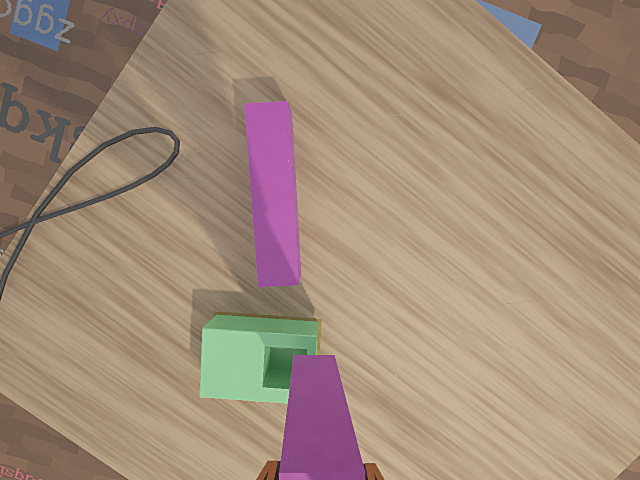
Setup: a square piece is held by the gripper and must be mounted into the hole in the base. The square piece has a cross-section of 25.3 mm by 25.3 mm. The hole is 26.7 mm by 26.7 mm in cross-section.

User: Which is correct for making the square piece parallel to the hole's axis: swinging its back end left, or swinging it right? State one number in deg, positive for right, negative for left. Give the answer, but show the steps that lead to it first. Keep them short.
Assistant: Tip at (313, 375)
50 mm back along its center line: (316, 415)
If it were straight, that would be at (310, 425)
The difference has a component of 4.0 px right
At about 2.14 px/mm, that's 4.0 / 2.14 = 1.9 mm
Its back end leans asin(1.9 / 50) = 2° that way, so its tip points left
Answer: -2
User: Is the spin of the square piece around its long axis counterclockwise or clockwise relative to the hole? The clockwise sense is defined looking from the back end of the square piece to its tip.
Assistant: counterclockwise
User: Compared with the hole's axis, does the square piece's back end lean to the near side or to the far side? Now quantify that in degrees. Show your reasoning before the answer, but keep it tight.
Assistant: Tip at (313, 375)
50 mm back along its center line: (316, 415)
If it were straight, that would be at (310, 425)
The difference has a component of 10.4 px to the near side
At about 2.05 px/mm, that's 10.4 / 2.05 = 5.1 mm
Its back end leans asin(5.1 / 50) = 6° that way, so its tip points to the far side
Answer: 6° to the near side
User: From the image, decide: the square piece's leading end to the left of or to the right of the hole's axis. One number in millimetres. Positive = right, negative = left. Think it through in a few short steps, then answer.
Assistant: Tip at (313, 375), hole at (284, 368)
Gap along the axis ≈ 4.3 mm
Pushed straight in, it lands at (314, 372)
Its miss has a component of 29.6 px right
Scale that way ≈ 1.59 px/mm
Offset = 29.6 / 1.59 = 18.6 mm
Answer: +18.6
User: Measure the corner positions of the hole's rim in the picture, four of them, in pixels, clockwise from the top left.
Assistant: (264, 346), (307, 349), (304, 390), (262, 387)
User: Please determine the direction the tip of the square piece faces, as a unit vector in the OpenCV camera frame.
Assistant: [-0.04, 0.02, 1.00]
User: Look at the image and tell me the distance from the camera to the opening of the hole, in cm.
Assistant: 22.9 cm
